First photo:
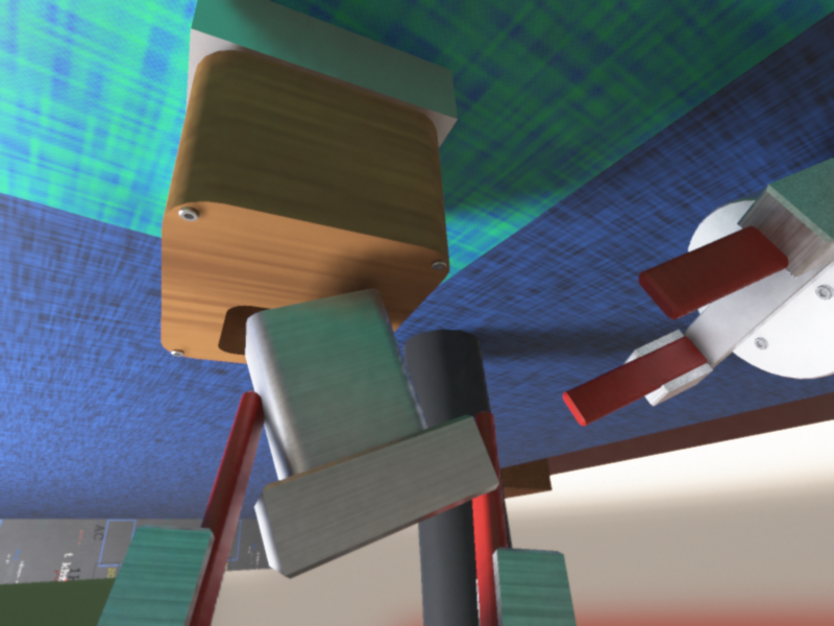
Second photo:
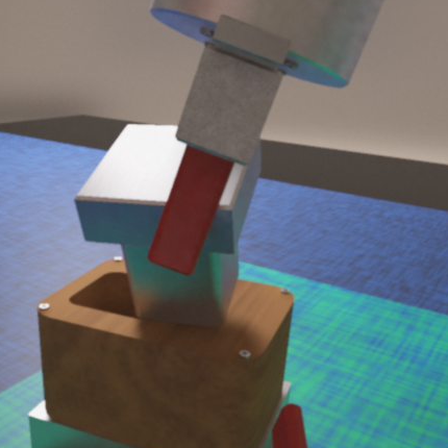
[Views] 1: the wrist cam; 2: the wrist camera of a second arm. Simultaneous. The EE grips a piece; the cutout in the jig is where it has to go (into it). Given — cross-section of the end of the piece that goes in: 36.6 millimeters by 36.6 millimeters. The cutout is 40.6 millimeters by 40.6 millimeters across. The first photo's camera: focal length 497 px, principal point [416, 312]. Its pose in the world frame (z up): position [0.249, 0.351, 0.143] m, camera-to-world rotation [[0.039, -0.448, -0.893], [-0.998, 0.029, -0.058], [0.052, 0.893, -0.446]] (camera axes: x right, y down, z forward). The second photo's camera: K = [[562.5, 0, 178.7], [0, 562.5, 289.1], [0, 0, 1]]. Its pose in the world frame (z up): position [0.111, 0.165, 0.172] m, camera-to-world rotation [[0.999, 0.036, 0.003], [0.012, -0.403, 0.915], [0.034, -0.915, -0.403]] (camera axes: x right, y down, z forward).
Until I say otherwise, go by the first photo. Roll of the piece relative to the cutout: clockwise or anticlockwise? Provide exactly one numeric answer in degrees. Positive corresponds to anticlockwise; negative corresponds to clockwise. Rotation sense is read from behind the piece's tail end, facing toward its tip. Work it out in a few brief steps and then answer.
Across its tip, its midline runs from [246, 339] to [367, 312]
Matched to the cutout, that would run from [246, 336] to [365, 315]
So it's rolled about 7° anticlockwise
Final answer: 7
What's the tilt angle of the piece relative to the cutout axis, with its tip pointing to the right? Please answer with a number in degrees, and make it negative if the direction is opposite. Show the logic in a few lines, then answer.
Tip at [310, 325]
50 mm back along its center line: [364, 495]
If it were straight, that would be at [301, 507]
The difference has a component of 63.7 px to the right
At about 3.94 px/mm, that's 63.7 / 3.94 = 16.2 mm
Its tail end leans asin(16.2 / 50) = 19° that way, so its tip points to the left
Final answer: -19
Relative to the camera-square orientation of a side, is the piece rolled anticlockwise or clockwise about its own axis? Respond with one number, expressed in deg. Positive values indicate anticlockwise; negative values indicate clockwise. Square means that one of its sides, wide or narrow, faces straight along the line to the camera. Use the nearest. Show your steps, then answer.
Across its tip, its midline runs from [246, 339] to [367, 312]
Square to the camera, that would run from [247, 344] to [369, 307]
So it's rolled about 13° clockwise
Final answer: -13
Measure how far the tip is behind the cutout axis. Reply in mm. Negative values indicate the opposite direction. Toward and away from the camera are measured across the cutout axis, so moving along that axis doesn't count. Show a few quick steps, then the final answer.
The first photo: tip at [310, 325], cutout at [284, 337]
The second photo: tip at [188, 291], cutout at [128, 293]
Let g be the gap along the axis, d the offset away from the first photo's camera, and s the offset to the right in the first photo
s ≈ 7.7 mm
In the first photo it looks -4.0 mm out along the axis: 0.92 g + 0.4 d - 0.01 s = -4.0
In the second photo it looks 24.1 mm across the axis (right is positive): -0.96 d - 0.29 s = 24.1
Solving: g = 7.7 mm, d = -27.4 mm
Final answer: -27.4
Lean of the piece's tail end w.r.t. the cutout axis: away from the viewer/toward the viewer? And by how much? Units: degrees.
away, 4°
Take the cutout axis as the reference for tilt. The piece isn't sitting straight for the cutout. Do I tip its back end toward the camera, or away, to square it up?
Toward
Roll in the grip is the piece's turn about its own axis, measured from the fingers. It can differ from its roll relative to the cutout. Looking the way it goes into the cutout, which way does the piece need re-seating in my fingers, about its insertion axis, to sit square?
Counterclockwise
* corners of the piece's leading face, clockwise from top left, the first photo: [247, 313], [382, 285], [355, 333], [245, 360]
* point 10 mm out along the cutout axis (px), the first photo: [282, 364]
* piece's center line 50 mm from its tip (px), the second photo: [175, 184]
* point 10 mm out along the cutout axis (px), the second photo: [128, 272]
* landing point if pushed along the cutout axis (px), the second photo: [187, 308]
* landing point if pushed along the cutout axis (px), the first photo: [311, 301]
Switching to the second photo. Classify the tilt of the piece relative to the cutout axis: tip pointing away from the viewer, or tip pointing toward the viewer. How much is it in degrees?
away, 18°
